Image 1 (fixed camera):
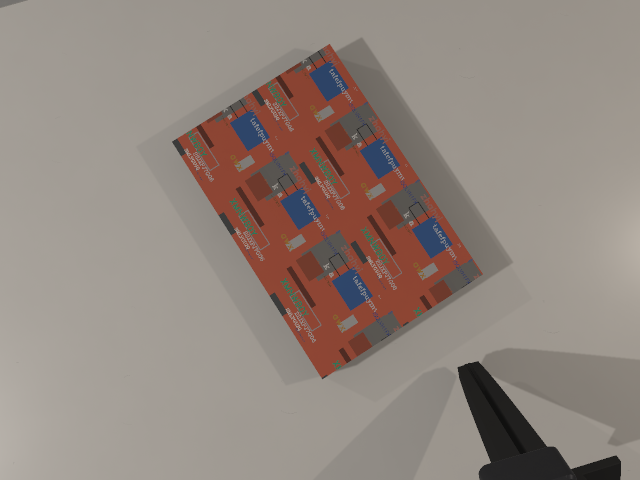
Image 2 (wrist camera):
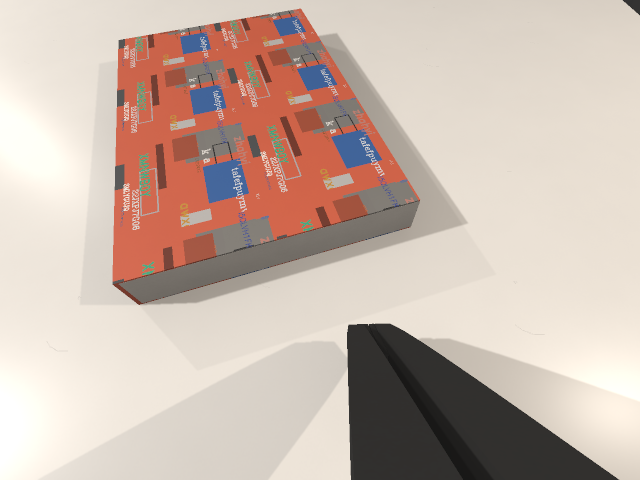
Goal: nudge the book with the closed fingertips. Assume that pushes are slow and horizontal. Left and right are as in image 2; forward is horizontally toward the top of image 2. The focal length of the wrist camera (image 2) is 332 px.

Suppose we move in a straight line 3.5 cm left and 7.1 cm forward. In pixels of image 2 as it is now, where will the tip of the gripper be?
(291, 202)

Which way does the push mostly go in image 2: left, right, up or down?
up

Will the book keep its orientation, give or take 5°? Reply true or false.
true

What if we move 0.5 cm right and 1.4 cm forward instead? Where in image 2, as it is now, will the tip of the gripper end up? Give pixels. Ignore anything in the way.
(377, 304)
